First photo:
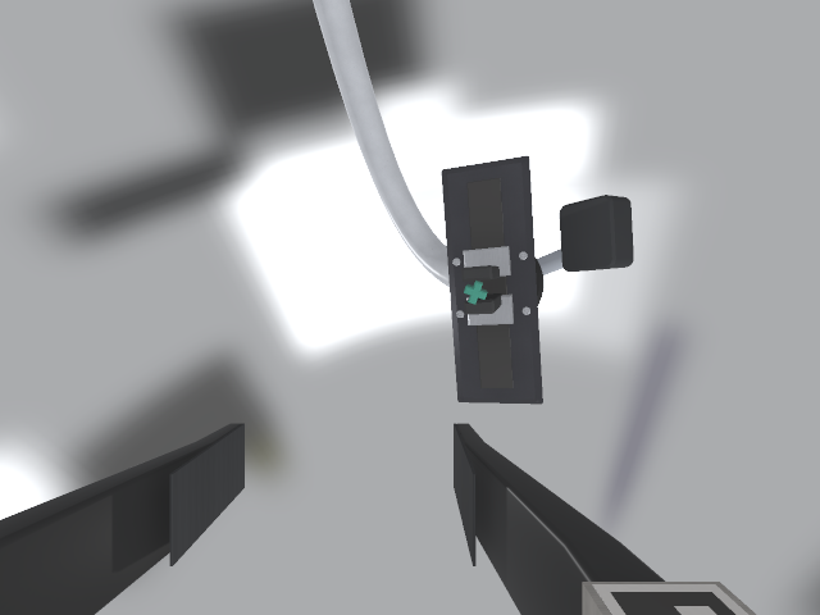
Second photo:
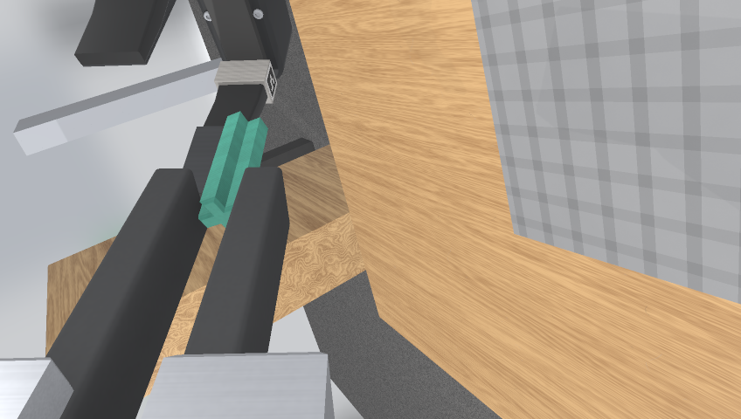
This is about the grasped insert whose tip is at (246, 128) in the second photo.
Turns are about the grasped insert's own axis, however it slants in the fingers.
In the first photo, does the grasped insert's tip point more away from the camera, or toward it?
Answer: toward
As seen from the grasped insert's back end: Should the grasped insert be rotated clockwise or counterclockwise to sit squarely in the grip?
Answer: clockwise
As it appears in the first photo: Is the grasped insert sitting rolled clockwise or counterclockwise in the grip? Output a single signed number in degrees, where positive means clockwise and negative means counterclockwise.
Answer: +22.8
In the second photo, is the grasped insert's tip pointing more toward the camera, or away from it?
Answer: away
